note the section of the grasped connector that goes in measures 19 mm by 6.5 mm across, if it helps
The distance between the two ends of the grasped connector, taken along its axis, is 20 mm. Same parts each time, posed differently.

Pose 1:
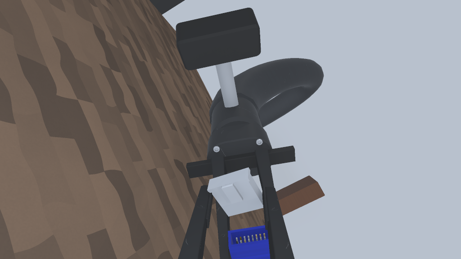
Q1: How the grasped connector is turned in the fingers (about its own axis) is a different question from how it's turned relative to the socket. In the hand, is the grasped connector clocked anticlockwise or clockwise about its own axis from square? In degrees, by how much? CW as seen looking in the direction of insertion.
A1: 3° clockwise

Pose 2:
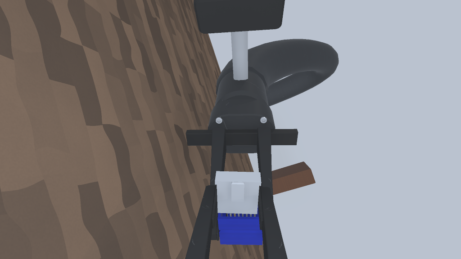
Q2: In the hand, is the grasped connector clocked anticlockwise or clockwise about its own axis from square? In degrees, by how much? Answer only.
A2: 0°
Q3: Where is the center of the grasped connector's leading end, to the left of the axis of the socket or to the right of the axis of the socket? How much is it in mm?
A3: 2 mm left
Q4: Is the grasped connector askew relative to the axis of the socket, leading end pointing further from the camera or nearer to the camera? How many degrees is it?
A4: 5° nearer

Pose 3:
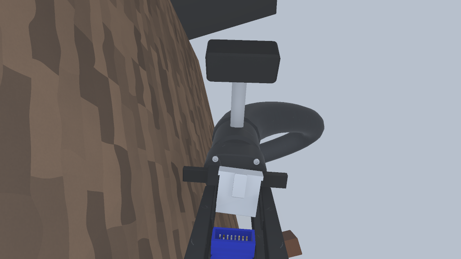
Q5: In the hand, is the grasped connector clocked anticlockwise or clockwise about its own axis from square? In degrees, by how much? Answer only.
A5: 0°
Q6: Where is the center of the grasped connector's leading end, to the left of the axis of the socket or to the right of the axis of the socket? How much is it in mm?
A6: 0 mm
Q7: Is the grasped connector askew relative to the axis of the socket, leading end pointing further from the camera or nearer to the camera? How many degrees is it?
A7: 11° nearer

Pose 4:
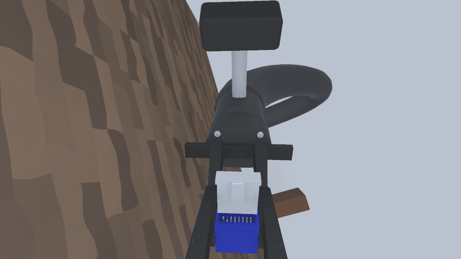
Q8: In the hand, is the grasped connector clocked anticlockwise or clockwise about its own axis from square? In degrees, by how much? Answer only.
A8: 0°
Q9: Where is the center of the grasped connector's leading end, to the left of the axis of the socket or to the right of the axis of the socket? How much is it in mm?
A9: 0 mm
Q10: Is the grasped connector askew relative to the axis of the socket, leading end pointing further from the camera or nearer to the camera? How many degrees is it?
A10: 0°

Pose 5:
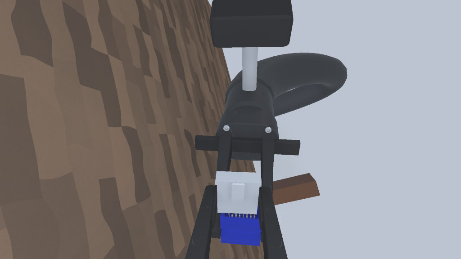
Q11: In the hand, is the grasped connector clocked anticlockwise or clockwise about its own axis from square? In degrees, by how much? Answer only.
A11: 0°
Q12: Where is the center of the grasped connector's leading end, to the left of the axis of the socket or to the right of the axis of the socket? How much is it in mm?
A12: 2 mm left
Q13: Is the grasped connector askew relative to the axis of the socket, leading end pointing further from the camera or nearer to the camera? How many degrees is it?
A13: 3° nearer

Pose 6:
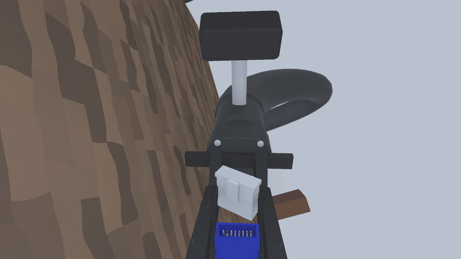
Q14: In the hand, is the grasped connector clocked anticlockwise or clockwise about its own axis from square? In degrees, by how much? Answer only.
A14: 30° clockwise
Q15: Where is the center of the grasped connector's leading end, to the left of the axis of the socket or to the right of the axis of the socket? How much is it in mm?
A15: 0 mm
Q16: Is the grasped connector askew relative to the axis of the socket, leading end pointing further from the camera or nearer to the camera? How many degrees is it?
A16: 1° nearer

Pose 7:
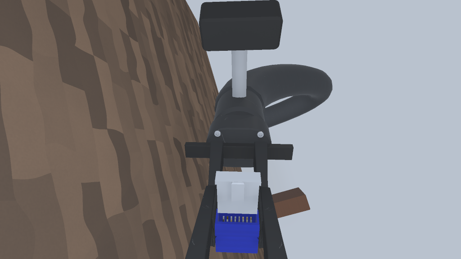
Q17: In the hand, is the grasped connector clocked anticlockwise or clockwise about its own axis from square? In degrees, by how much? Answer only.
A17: 0°
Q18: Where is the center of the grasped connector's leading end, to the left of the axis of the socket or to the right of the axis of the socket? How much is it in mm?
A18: 0 mm
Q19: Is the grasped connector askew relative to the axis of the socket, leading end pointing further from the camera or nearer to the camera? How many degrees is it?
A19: 0°

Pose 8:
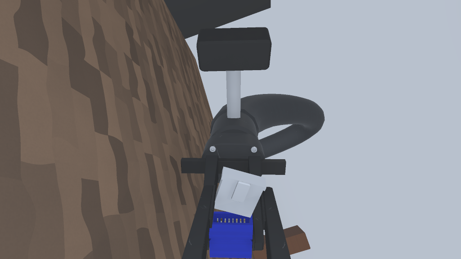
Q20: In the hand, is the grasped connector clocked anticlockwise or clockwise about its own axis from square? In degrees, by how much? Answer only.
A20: 1° clockwise
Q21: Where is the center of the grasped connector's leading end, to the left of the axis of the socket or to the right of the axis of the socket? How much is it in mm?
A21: 0 mm
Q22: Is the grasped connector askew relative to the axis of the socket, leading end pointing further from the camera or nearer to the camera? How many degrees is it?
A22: 7° further
